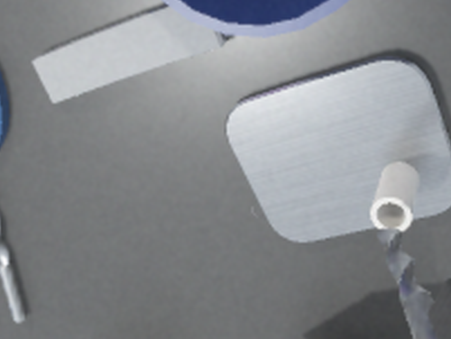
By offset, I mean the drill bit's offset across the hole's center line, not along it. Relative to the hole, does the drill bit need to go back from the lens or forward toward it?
Back from the lens, 1.7 mm.
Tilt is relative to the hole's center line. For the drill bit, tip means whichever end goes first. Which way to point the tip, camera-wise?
Toward the camera.
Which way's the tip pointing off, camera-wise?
Away from the camera.
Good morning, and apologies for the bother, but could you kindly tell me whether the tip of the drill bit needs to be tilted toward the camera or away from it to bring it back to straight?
Toward
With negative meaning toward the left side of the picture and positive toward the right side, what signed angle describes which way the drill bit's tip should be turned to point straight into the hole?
+15°
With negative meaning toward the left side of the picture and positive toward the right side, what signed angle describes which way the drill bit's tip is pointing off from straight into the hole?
-15°
